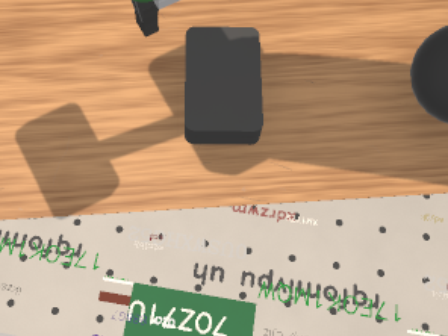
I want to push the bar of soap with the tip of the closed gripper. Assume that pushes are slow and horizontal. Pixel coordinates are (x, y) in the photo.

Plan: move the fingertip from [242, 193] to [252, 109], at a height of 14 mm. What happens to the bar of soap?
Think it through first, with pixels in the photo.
In the photo, it goes mostly up.
The center of mass is at [222, 84].
The push's line passes right of the center of mass.
Pushing up, right of the center of mass, turns it counterclockwise.
Answer: It slides, and turns counterclockwise by about 20° (seen from above).
